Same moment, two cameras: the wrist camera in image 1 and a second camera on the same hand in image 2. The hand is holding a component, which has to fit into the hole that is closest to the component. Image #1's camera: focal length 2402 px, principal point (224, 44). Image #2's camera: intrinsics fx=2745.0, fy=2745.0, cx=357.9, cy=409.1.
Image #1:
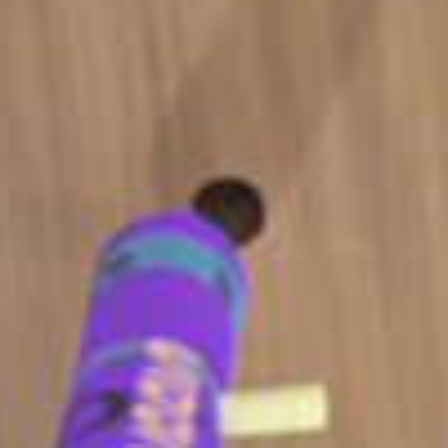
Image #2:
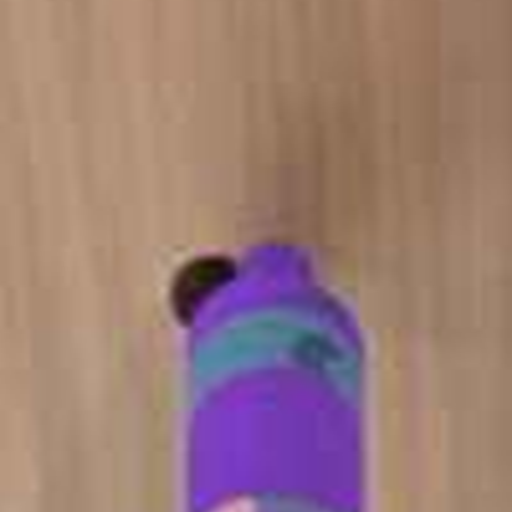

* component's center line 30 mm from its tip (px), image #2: (275, 485)
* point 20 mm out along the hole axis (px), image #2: (185, 425)
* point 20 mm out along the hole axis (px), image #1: (239, 291)
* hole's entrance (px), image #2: (215, 297)
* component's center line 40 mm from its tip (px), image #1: (145, 412)
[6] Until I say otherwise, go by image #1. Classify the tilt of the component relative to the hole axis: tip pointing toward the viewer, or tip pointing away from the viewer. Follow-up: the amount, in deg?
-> away, 1°
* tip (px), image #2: (274, 275)
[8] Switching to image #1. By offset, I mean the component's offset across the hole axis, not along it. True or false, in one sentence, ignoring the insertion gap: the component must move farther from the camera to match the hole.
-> False, it must not move farther from the camera.
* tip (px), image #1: (177, 240)
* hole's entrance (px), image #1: (227, 214)
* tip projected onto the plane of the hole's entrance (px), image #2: (275, 273)
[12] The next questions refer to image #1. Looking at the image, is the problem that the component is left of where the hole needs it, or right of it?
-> It's left of it.
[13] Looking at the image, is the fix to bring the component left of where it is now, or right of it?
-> The fix is to bring it right.
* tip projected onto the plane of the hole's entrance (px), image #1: (177, 239)
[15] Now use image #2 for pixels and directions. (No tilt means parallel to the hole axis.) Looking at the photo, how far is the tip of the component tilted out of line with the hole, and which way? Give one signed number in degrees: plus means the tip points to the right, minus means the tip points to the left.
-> -4°
